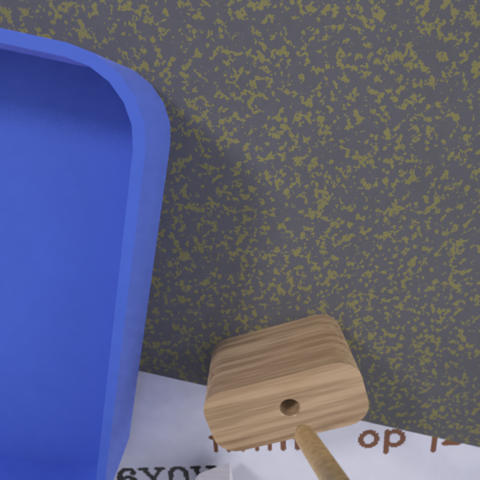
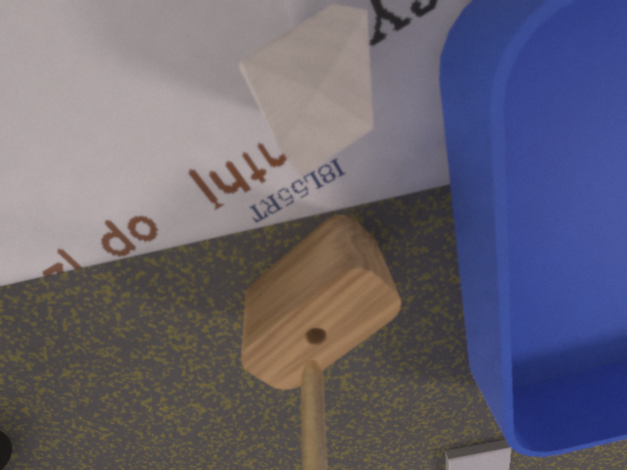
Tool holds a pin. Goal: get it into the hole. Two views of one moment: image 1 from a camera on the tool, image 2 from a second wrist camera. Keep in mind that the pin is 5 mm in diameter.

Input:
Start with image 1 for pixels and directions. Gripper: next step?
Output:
Tilt the pin's rear end 14° left and 14° farther from the camera, pivoting on its tip. Shift the pin 2 mm left. Then push it straight in.
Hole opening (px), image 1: (289, 408)
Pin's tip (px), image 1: (300, 429)
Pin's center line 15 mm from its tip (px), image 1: (325, 466)
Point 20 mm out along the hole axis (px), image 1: (299, 476)
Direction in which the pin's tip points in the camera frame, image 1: [-0.19, -0.04, 0.98]
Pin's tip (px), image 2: (311, 362)
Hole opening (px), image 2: (315, 336)
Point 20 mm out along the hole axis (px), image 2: (325, 406)
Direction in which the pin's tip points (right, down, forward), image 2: [-0.02, -0.76, 0.65]
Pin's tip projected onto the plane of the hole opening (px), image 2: (309, 339)
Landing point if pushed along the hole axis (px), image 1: (296, 407)
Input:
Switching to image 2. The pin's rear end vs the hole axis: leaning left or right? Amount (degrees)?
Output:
Left, 5°
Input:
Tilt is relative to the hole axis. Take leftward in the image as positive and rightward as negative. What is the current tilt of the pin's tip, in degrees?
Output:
-5°
